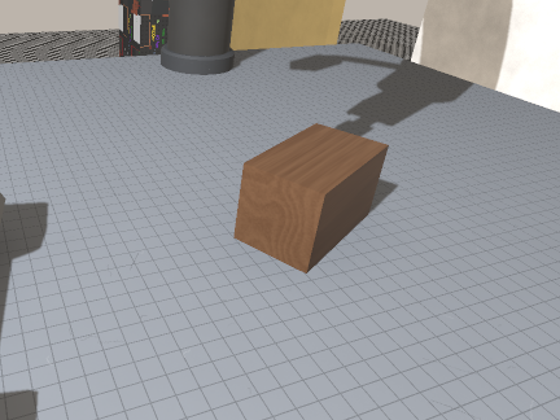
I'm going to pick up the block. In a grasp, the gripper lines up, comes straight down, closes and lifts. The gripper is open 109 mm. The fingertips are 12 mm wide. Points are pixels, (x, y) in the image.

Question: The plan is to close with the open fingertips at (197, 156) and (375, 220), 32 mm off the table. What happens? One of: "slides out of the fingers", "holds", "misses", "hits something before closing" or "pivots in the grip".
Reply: holds
